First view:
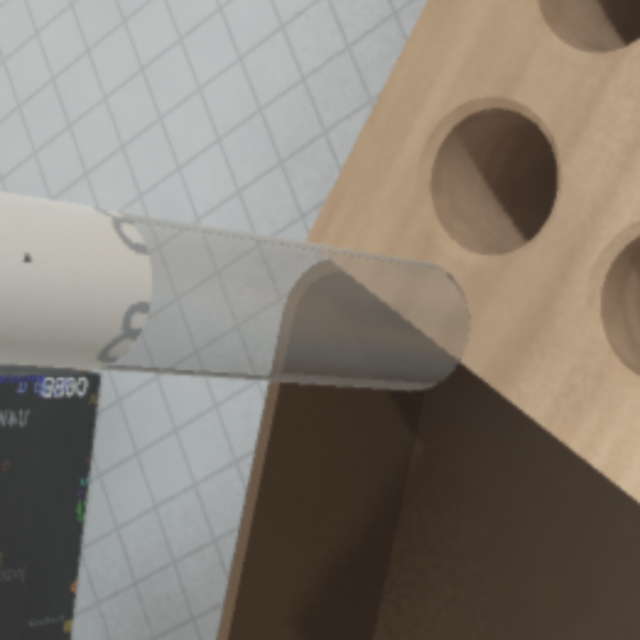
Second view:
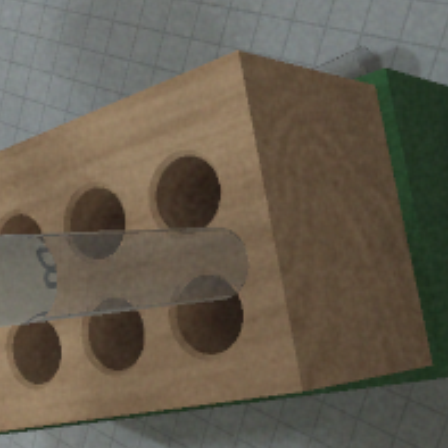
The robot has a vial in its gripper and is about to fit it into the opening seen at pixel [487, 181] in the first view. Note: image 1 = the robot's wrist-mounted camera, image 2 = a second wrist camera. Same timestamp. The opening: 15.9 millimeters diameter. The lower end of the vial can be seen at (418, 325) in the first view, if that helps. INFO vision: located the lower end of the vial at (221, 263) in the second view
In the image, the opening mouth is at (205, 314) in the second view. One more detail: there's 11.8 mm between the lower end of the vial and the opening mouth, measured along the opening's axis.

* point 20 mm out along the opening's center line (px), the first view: (377, 168)
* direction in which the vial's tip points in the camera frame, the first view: [0.67, 0.11, 0.74]
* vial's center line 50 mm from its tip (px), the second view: (16, 279)
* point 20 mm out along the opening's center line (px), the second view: (143, 320)
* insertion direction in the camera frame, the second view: [0.70, -0.02, 0.71]
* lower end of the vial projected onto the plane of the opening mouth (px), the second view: (256, 262)
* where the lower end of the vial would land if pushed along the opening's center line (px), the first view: (481, 326)
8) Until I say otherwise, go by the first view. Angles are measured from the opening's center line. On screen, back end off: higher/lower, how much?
Higher, 3°
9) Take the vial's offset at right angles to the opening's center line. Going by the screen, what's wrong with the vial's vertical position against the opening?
It's low
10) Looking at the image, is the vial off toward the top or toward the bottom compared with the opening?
It's off toward the bottom of the image.
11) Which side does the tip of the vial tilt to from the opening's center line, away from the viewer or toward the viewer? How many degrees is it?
0°
